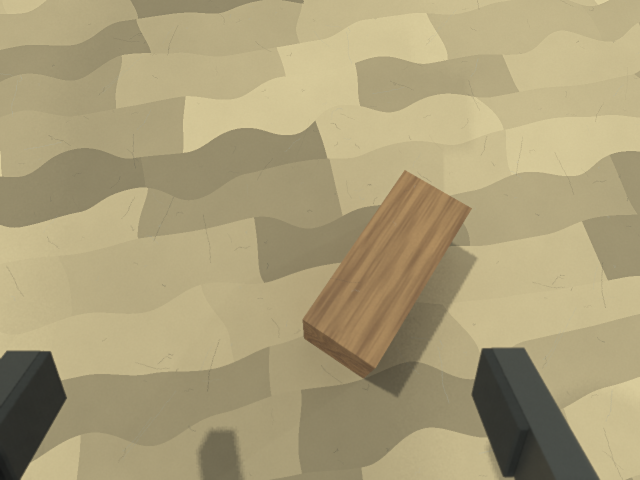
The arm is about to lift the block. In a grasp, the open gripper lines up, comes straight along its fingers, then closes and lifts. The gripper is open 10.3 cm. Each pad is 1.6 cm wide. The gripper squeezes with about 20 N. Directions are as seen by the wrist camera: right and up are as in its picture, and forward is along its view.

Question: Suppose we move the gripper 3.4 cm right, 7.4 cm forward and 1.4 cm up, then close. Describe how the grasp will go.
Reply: It's held firmly, and lifts cleanly.
